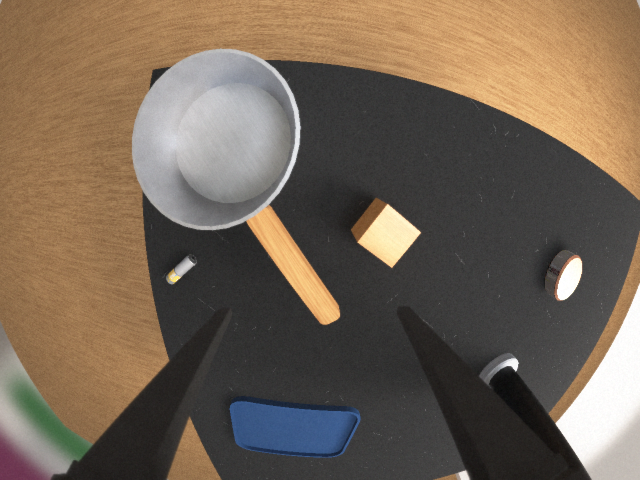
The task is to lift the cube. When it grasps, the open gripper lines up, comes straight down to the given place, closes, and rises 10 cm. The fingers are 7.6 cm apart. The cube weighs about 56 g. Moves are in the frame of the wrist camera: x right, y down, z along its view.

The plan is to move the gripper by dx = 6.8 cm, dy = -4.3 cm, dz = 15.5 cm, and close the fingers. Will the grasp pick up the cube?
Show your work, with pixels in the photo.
Open fingertips: (346, 229) and (414, 230)
Their height above the table: 1.6 cm
Way in: clear.
The fingers overlap it by 2.9 cm from their tips.
Width at the pads: 6.0 cm
Once gripped, the pads press on it about 25° from head-on.
Weight: about 56 g
Center of mass: (384, 231), 0.2 cm horizontally from the middle of where it's gripped
The pads can hold that.
Answer: Yes
